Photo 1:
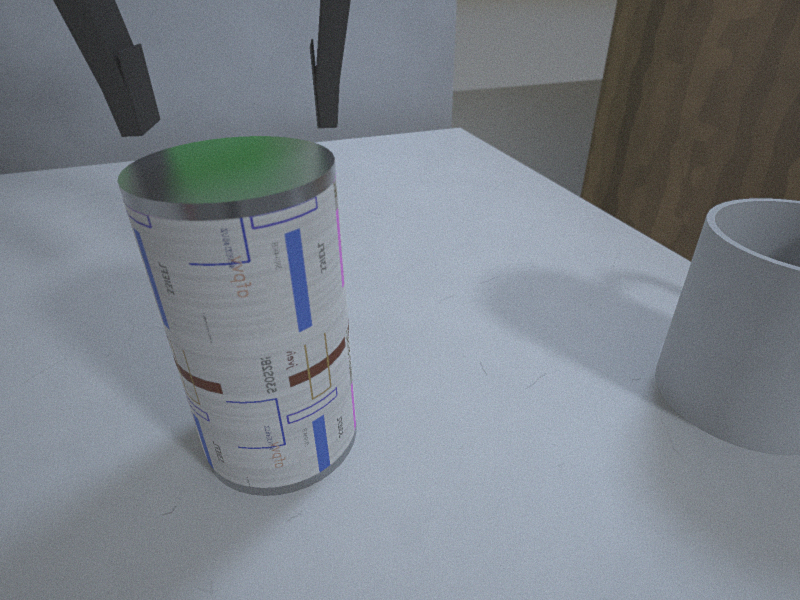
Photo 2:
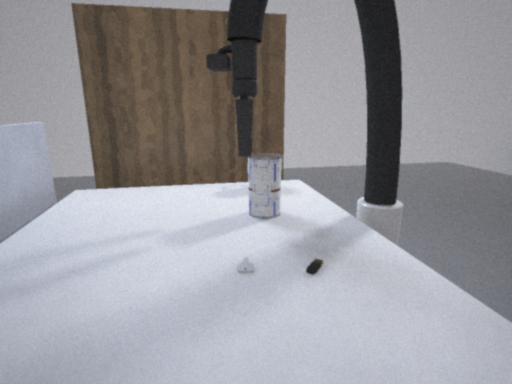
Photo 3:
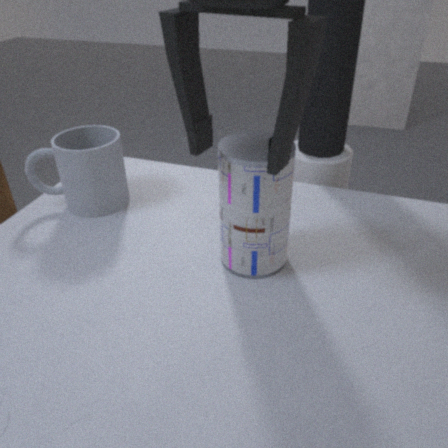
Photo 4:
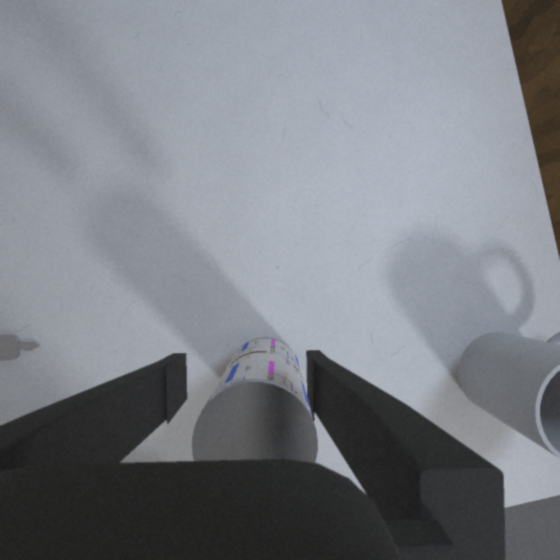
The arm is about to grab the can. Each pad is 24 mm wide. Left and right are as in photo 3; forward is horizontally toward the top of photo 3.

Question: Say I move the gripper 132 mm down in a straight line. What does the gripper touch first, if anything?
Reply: The can
